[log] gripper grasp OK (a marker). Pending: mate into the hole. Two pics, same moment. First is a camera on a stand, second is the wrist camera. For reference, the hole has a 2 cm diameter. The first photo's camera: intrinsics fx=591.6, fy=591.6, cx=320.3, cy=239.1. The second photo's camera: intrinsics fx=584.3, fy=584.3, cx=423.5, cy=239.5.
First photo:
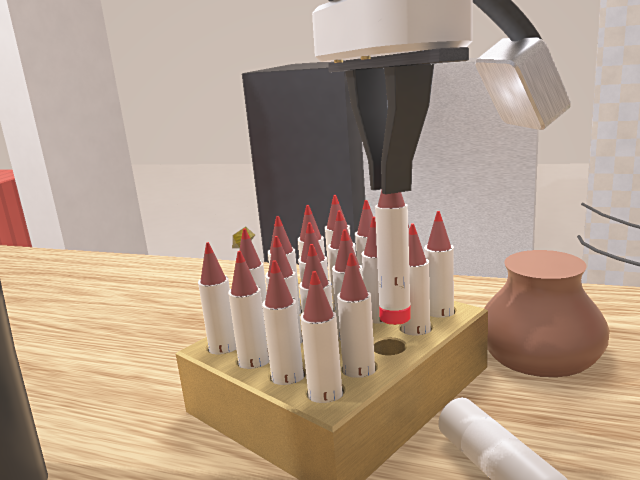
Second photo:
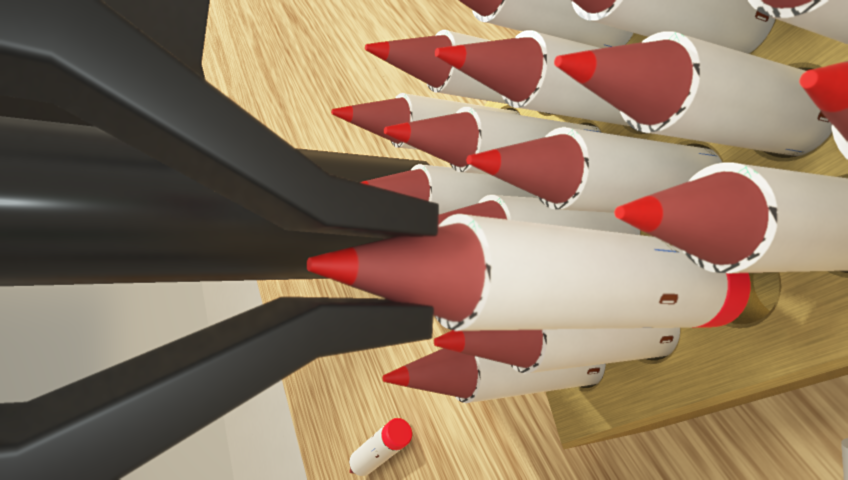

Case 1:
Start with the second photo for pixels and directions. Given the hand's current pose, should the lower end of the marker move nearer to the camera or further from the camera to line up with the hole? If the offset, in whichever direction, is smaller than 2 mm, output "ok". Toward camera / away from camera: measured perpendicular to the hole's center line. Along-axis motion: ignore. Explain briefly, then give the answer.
The second photo: leading end at [711, 285], hole at [734, 282]
The first photo: leading end at [395, 319], hole at [388, 346]
Let g be the gap along the axis, d the offset away from the second photo's camera, and s the offset downward in the second photo
s ≈ 0.4 mm
In the second photo it looks 4.6 mm out along the axis: 0.53 g + 0.85 d = 4.6
In the first photo it looks 15.6 mm out along the axis: 0.87 g - 0.25 d - 0.42 s = 15.6
Solving: g = 16.7 mm, d = -5.0 mm
Answer: further
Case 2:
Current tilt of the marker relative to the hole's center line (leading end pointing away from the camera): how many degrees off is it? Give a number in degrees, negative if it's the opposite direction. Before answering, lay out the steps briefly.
Leading end at [711, 285]
50 mm back along its center line: [544, 276]
If it were straight, that would be at [536, 291]
The difference has a component of 8.1 px nearer to the camera
At about 3.8 px/mm, that's 8.1 / 3.8 = 2.1 mm
Its rear end leans asin(2.1 / 50) = 2° that way, so its leading end points further from the camera
Answer: 2
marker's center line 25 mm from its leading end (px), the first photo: [393, 279]
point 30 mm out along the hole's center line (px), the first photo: [386, 300]
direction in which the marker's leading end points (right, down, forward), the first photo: [0.07, 0.96, 0.26]
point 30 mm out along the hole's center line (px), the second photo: [651, 285]
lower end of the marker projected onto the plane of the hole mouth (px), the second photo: [755, 283]
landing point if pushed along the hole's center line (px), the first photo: [396, 343]
